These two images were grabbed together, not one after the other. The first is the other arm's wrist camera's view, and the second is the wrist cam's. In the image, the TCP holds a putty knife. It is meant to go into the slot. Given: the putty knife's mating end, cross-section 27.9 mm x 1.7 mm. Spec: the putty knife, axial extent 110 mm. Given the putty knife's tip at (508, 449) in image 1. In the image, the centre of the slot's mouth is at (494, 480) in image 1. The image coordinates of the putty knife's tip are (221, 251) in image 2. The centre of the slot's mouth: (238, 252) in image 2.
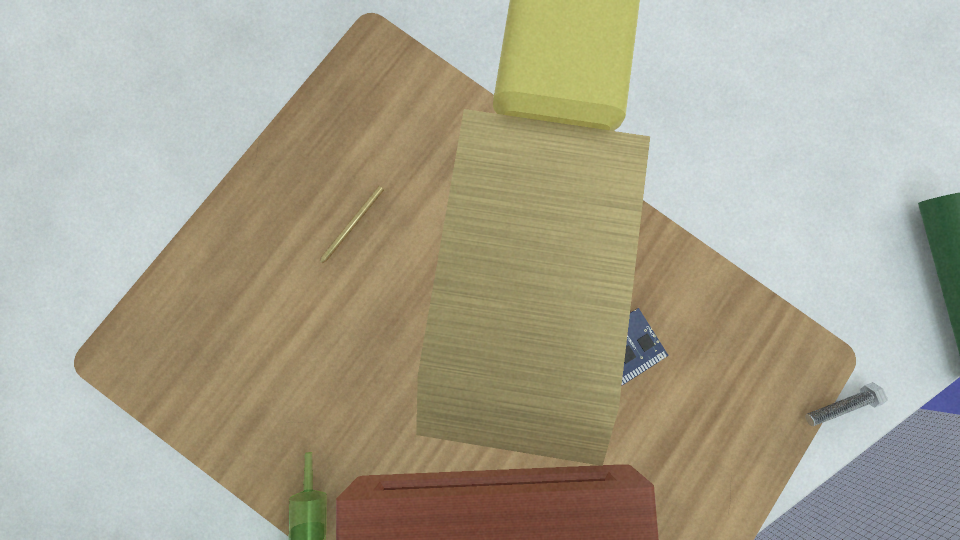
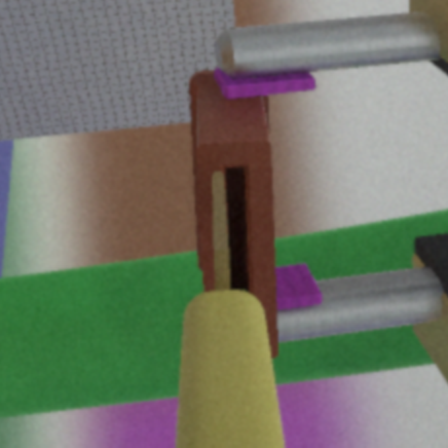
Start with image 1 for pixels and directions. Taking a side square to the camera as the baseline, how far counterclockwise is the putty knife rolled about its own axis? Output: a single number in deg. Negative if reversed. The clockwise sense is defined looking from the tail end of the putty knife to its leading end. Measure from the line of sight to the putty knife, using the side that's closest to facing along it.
+4
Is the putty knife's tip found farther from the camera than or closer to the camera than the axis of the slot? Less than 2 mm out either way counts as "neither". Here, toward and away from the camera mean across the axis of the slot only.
Farther
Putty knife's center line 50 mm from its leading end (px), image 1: (558, 108)
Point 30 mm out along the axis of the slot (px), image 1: (484, 254)
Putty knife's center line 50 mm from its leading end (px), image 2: (227, 380)
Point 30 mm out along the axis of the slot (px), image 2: (246, 360)
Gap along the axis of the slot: 3.3 mm
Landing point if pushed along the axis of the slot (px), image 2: (220, 241)
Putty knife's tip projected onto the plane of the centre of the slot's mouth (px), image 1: (510, 474)
